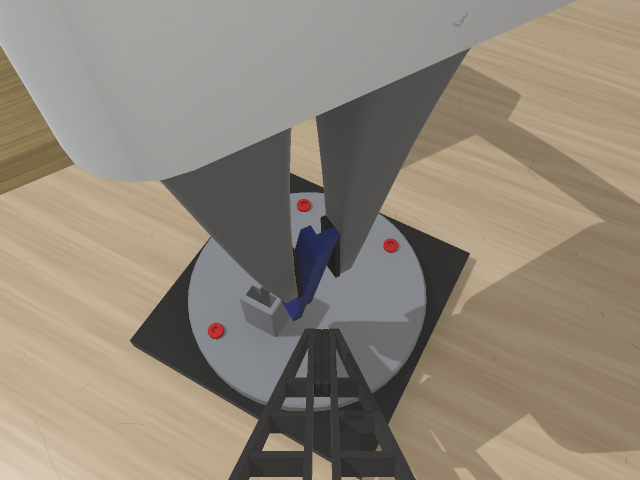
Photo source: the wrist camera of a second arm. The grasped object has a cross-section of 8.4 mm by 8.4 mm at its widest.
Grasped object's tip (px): [298, 304]
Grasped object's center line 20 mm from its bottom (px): [307, 278]
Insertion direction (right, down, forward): [0.00, 0.52, 0.85]
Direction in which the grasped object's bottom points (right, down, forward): [-0.17, 0.48, 0.86]
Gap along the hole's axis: 2.6 mm
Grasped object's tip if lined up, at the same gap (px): [265, 286]
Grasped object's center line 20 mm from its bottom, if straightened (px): [295, 275]
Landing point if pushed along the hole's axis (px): [298, 308]
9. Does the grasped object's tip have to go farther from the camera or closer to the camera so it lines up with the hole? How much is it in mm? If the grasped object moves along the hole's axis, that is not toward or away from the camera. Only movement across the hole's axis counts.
8.3 mm farther
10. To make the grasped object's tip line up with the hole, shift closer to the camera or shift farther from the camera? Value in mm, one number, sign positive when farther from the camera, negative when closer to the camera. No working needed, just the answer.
8.3
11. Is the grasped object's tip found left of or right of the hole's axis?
Right
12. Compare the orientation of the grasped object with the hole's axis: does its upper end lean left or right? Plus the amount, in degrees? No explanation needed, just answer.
9° right
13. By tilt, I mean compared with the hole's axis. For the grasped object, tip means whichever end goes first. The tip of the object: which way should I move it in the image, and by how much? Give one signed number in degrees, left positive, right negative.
-9°
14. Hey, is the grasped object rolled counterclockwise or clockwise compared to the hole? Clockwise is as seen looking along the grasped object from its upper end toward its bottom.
Clockwise
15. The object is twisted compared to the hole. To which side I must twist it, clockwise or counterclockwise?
Counterclockwise
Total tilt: 10°
